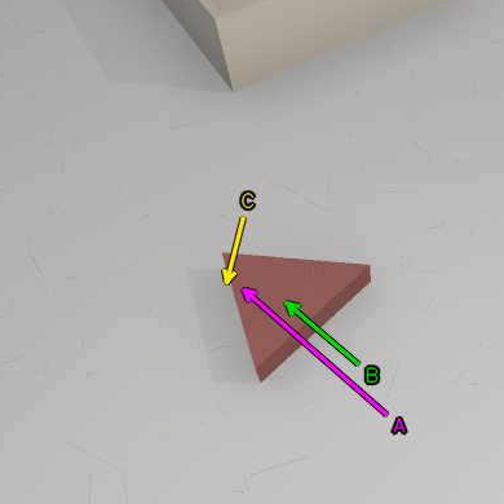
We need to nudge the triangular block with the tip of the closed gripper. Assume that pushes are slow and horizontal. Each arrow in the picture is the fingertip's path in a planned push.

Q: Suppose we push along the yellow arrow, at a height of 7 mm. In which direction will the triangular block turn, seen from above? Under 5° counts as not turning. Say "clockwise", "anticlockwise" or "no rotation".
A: anticlockwise

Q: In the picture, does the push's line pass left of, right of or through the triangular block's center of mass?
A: Left of it

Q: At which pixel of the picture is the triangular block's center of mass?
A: (284, 300)

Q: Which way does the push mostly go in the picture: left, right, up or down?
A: down
